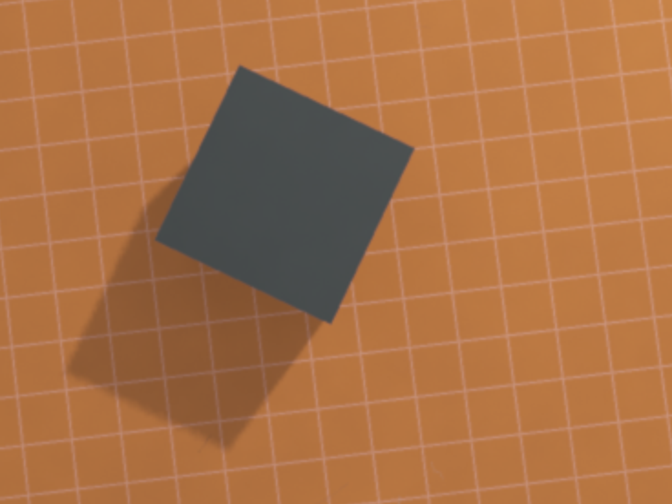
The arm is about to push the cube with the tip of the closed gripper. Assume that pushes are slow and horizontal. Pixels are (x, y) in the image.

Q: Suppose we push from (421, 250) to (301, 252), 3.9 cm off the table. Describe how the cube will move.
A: It slides, and turns clockwise by about 15° (seen from above).

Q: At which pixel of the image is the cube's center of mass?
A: (288, 200)

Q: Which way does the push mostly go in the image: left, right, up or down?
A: left
